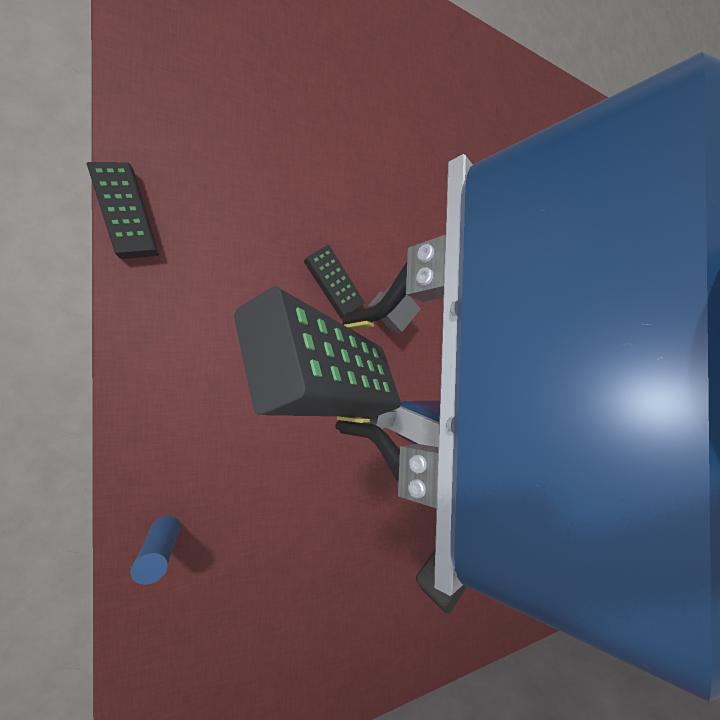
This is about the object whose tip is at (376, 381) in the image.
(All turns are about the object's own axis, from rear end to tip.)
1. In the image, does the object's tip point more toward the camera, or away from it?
away
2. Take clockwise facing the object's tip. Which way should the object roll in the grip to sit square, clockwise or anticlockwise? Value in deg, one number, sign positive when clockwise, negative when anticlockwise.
-23
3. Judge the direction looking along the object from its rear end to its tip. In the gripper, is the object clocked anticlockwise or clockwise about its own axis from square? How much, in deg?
anticlockwise, 23°
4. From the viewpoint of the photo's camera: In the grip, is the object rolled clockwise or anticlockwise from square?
anticlockwise
